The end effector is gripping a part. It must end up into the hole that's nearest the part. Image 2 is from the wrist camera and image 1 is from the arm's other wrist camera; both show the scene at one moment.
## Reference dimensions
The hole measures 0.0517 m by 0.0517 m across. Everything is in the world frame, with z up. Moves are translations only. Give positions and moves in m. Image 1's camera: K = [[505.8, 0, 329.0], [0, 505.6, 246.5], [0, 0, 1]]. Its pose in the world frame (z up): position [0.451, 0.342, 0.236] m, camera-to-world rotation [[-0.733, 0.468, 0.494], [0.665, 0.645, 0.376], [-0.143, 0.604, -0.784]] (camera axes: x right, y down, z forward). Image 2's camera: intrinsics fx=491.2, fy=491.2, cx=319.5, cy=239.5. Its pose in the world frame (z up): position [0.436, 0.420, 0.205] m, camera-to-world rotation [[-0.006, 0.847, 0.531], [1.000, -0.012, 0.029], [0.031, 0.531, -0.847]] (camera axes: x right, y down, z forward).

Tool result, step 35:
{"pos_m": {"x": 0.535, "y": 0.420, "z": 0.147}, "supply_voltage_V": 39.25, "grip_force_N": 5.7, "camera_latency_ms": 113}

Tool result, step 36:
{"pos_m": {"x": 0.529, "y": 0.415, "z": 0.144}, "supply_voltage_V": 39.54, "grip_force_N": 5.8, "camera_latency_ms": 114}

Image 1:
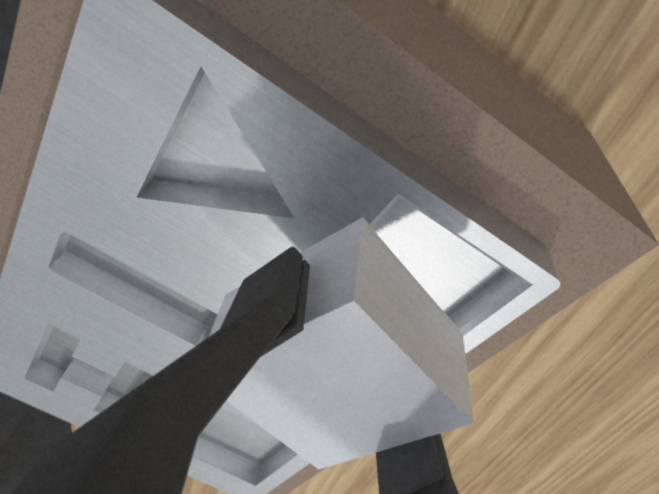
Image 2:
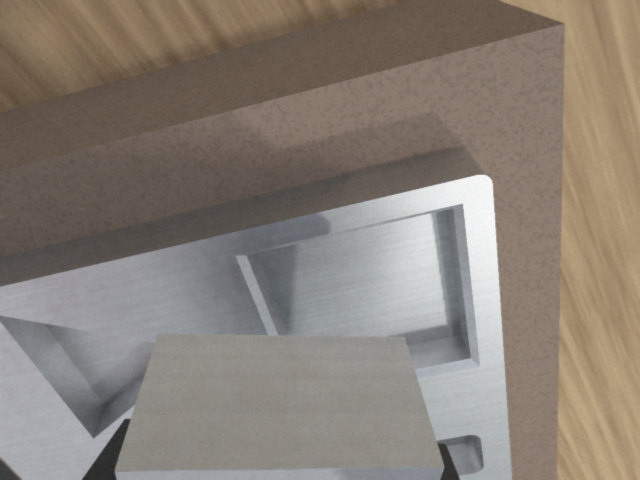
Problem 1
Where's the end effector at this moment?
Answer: {"x": 0.529, "y": 0.415, "z": 0.144}
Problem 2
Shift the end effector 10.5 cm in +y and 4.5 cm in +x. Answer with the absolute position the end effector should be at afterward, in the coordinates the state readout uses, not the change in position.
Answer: {"x": 0.574, "y": 0.520, "z": 0.144}
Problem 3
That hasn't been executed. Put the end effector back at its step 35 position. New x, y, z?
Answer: {"x": 0.535, "y": 0.420, "z": 0.147}
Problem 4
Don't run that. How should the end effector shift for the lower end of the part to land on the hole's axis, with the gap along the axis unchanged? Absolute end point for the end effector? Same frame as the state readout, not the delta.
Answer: {"x": 0.522, "y": 0.438, "z": 0.144}
